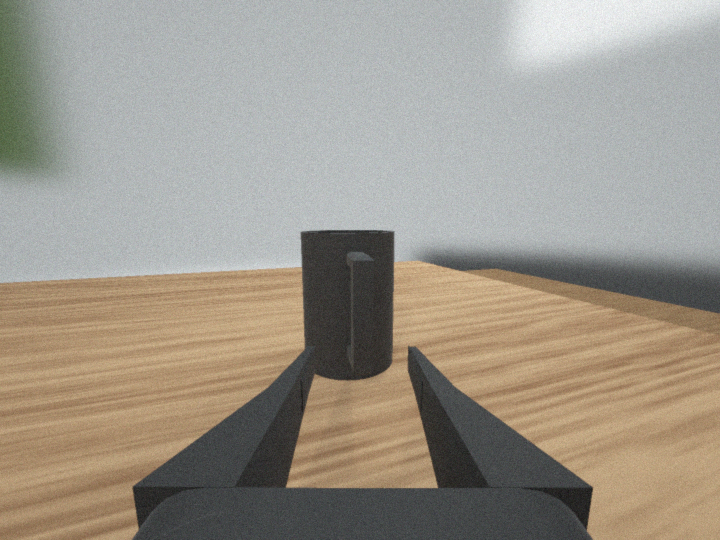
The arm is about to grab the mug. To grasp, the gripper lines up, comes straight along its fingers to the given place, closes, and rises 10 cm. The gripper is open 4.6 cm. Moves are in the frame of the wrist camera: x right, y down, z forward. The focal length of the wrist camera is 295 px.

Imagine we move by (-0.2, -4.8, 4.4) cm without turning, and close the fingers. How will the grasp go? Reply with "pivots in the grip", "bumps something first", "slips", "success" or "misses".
success

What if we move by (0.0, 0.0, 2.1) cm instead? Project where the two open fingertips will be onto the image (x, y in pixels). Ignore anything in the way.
(321, 346) and (401, 346)

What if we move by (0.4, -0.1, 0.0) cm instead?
(324, 355) and (416, 355)

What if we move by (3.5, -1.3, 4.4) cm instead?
(379, 318) and (450, 318)

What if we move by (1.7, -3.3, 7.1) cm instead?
(353, 284) and (415, 284)

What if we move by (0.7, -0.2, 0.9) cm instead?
(332, 348) and (419, 348)

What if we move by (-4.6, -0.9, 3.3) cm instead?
(248, 327) and (323, 327)

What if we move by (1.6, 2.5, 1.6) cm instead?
(349, 393) and (432, 393)
